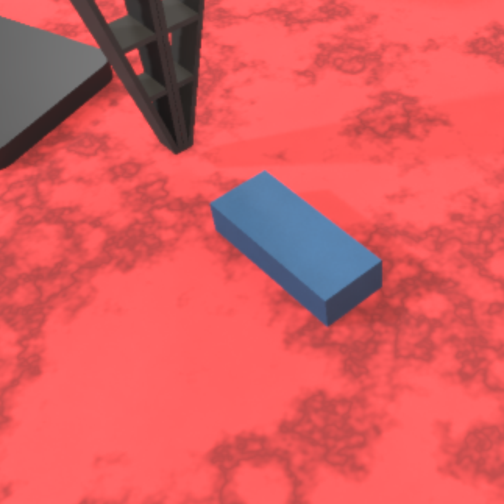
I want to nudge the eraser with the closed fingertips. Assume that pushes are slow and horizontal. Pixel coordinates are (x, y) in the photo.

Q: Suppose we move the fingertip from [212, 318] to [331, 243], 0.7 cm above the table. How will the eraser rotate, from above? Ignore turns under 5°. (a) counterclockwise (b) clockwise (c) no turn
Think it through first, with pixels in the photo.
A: In the photo, it goes mostly right.
The center of mass is at [294, 244].
The push's line passes below the center of mass.
Pushing right, below the center of mass, turns it counterclockwise.
Answer: a
